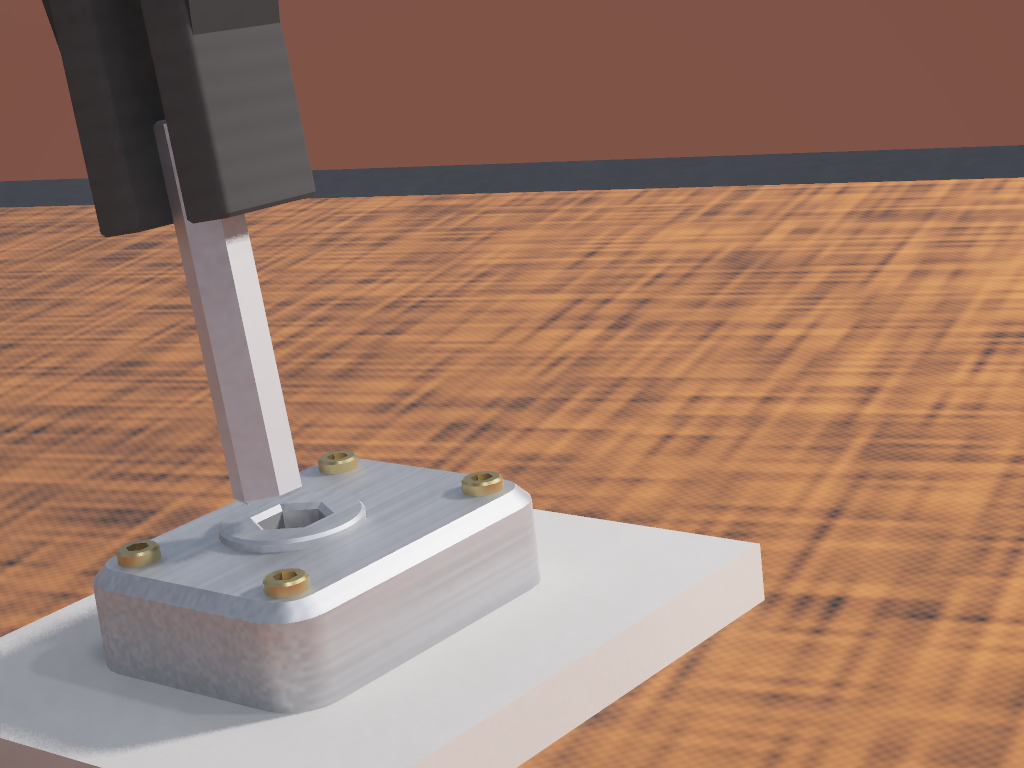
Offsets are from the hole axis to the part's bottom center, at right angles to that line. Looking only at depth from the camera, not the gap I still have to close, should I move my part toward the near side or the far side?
Toward the far side.

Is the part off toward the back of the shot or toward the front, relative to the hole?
Toward the front

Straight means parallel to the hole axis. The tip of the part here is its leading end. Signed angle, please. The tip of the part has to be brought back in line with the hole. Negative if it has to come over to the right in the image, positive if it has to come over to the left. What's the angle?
4°

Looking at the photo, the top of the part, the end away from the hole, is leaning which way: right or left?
left

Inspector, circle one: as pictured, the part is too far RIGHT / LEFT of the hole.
Left

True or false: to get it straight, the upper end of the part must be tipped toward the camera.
True
